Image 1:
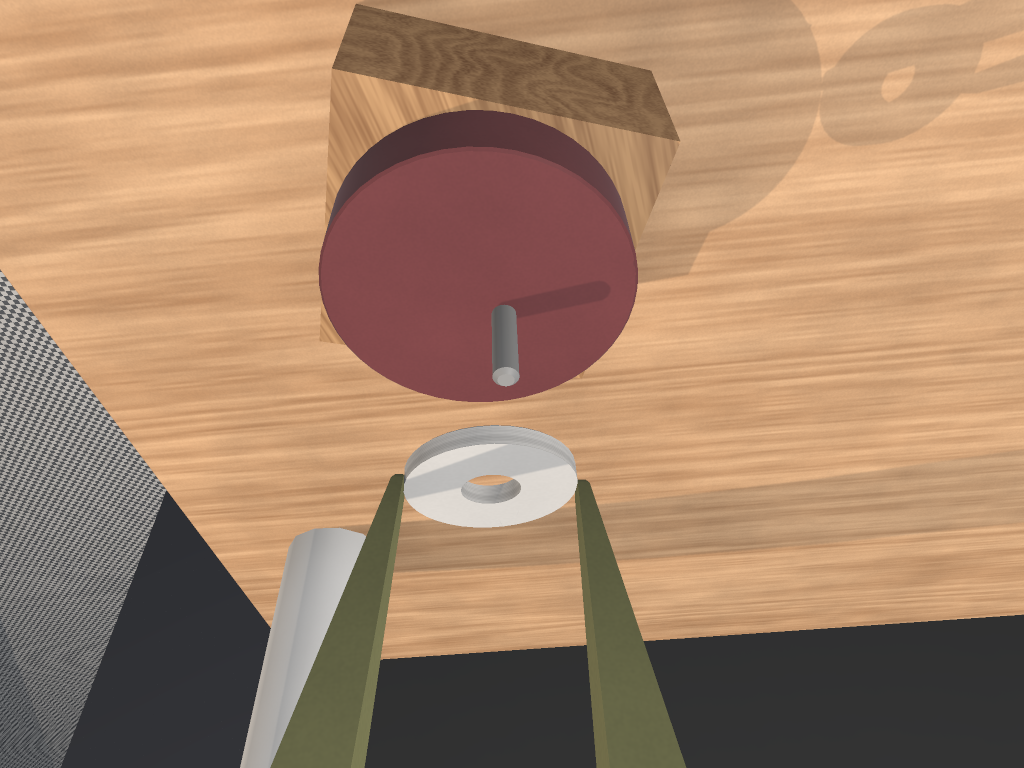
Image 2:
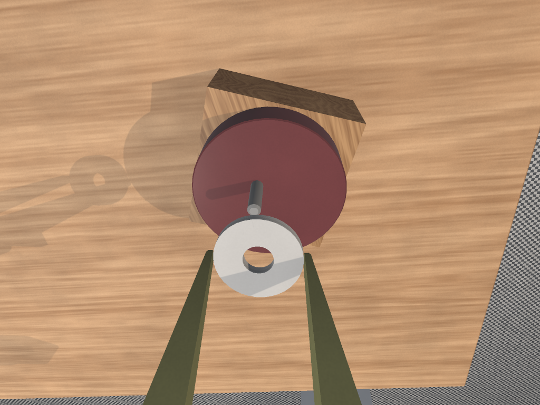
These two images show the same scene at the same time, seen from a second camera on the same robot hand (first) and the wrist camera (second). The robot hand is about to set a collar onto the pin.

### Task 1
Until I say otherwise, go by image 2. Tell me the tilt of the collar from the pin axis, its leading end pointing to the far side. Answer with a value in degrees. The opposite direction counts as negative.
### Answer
8
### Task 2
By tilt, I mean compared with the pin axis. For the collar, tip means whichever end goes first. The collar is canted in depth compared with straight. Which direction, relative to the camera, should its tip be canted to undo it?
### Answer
Toward the camera
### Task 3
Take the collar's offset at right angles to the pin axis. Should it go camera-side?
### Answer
Yes.
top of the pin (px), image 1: (506,380)
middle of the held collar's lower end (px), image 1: (490,471)
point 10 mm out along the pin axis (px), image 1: (507,412)
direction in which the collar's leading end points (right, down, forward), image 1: [-0.06, -0.80, 0.59]
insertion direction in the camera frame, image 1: [-0.03, -0.71, 0.70]
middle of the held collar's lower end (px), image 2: (259,254)
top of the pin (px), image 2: (253,211)
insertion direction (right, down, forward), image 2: [0.03, -0.52, 0.85]
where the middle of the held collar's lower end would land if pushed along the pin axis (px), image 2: (262,215)
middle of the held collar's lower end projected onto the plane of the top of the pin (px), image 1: (489,374)
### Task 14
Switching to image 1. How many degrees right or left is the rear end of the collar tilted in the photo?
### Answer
2° right.
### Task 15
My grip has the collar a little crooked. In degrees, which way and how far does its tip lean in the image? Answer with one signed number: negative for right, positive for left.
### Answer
2°
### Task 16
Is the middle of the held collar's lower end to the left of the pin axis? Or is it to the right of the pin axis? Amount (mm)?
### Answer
4 mm left
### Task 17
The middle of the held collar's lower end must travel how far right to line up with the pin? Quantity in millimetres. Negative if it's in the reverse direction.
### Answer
4
